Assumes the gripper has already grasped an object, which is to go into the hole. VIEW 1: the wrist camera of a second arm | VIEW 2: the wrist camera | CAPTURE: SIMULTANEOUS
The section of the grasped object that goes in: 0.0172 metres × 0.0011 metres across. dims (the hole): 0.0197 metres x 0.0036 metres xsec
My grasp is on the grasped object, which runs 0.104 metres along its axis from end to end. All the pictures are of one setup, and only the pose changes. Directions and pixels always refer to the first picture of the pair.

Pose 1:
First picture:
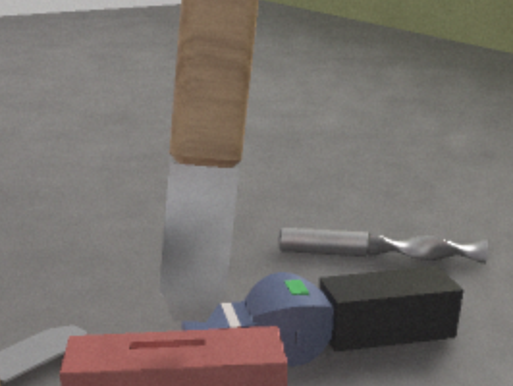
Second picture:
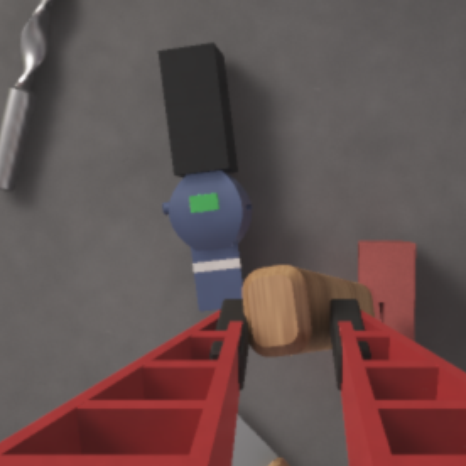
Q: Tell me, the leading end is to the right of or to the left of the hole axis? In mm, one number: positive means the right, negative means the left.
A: 6

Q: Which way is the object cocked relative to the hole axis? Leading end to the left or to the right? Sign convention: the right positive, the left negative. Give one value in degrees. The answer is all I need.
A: -8

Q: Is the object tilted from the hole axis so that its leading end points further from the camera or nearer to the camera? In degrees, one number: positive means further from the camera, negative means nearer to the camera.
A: -13

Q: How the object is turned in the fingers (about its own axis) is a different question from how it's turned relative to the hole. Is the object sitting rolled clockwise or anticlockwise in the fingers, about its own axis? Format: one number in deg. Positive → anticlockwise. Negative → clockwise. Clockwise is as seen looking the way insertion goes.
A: 7

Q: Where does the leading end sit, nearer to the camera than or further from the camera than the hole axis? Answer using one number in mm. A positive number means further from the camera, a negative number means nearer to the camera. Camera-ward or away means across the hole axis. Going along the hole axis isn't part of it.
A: 0

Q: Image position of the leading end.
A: (189, 321)

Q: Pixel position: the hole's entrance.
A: (167, 343)

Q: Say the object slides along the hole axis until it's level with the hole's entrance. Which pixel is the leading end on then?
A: (190, 343)

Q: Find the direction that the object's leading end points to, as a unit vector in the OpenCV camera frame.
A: [-0.09, 0.95, 0.29]

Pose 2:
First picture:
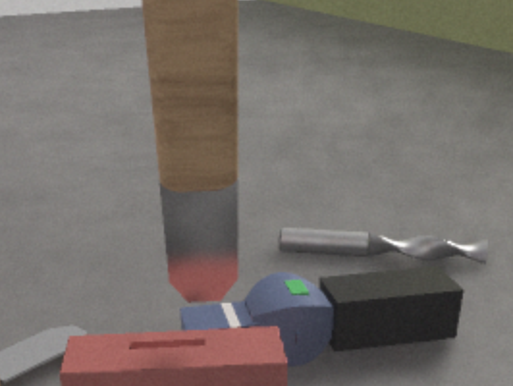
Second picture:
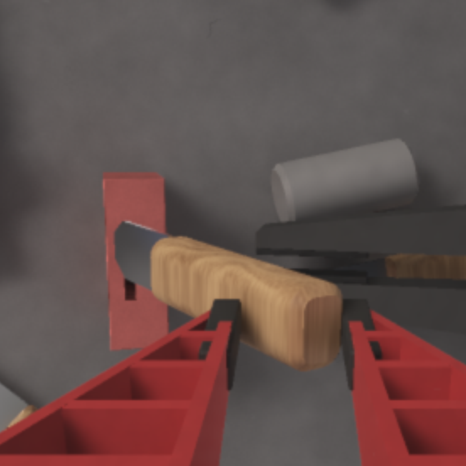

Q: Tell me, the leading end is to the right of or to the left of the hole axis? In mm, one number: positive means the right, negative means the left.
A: 10

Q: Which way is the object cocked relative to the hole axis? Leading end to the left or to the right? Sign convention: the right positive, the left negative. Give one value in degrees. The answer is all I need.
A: 1

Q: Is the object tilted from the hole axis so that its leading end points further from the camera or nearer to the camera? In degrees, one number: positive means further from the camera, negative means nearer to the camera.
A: 20

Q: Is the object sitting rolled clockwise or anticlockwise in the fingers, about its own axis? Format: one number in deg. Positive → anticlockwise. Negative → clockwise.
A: -1

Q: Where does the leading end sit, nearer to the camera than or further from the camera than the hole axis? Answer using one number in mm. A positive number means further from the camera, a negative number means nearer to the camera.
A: 4

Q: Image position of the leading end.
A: (204, 300)

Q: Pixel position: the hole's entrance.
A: (167, 343)

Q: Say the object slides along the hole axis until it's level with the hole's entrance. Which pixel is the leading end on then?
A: (205, 334)

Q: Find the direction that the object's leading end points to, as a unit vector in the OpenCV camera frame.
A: [0.04, 0.64, 0.77]

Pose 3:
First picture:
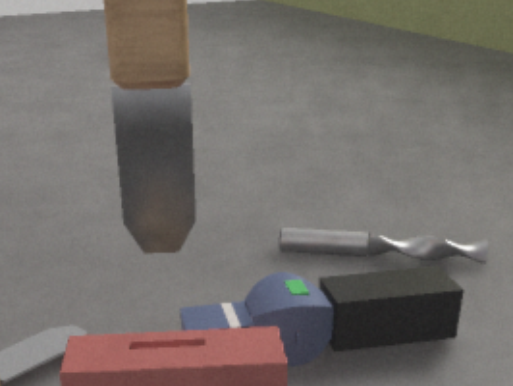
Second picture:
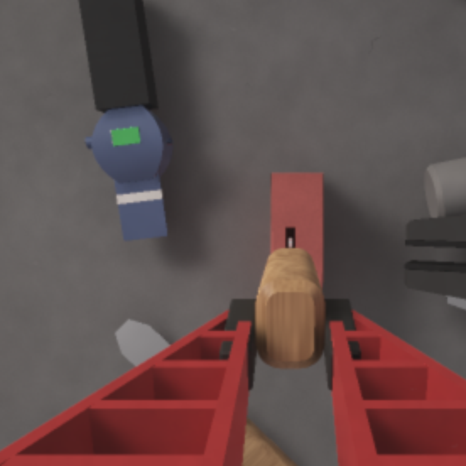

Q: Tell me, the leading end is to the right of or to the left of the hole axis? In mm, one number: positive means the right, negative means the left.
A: 0

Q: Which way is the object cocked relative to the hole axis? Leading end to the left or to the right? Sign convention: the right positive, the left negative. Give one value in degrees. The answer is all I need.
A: 0

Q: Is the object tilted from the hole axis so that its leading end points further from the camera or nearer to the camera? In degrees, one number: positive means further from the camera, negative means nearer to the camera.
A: 0

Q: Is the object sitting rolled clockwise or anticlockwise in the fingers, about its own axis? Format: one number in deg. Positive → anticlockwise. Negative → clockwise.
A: 0

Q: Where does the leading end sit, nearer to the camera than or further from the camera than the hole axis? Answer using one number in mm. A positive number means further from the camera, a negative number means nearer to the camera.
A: 0

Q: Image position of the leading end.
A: (161, 252)

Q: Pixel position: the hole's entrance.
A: (167, 343)

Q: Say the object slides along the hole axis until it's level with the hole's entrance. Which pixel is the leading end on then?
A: (167, 343)

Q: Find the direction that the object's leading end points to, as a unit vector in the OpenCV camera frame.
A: [0.03, 0.87, 0.50]

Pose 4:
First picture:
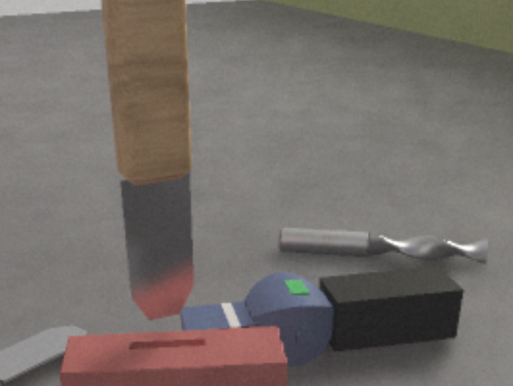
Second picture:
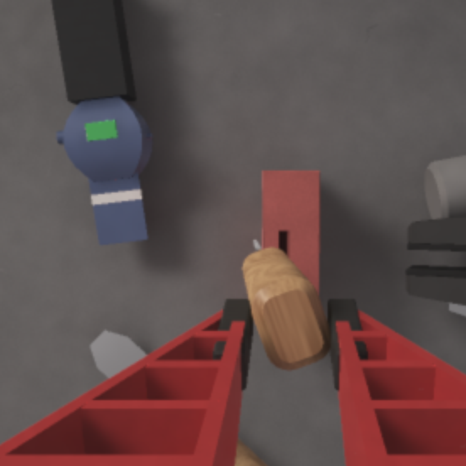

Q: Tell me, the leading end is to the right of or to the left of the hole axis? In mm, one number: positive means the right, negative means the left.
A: 0

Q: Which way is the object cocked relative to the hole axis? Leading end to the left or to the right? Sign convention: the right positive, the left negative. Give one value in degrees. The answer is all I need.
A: 0

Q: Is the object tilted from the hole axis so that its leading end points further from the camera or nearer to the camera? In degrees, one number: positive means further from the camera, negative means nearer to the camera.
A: 3

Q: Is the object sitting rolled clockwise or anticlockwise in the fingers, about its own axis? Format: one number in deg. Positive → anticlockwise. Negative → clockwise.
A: 19

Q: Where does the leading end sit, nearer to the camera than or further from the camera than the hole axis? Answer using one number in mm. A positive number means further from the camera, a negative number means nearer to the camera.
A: 7

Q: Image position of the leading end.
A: (164, 316)

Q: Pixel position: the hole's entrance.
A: (167, 343)

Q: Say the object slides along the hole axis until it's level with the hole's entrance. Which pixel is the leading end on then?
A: (165, 330)

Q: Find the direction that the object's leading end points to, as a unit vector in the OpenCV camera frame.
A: [0.03, 0.84, 0.54]
